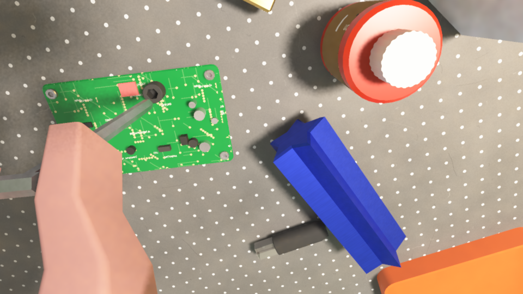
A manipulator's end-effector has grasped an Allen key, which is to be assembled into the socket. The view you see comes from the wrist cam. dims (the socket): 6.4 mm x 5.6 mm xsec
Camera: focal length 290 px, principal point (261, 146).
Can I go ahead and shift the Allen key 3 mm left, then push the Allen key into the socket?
Not yet. Tilt the Allen key's back end 3 degrees right and 3 degrees down in the image, pivoting on its leading end. Then make that move, and push it straight in.

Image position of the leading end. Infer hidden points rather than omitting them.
(147, 104)

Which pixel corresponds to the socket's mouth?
(152, 94)

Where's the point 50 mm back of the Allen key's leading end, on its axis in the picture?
(94, 140)

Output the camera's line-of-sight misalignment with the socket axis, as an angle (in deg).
23 degrees

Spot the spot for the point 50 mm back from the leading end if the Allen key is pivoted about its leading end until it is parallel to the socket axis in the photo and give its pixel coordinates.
(103, 147)

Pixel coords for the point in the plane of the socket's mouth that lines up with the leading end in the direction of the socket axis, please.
(158, 94)
